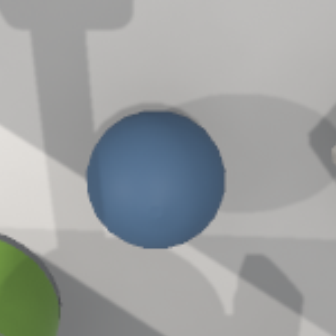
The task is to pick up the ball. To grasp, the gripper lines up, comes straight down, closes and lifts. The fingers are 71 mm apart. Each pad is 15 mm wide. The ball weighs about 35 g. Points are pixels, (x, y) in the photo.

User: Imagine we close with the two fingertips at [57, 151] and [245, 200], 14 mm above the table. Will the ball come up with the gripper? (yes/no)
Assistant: yes
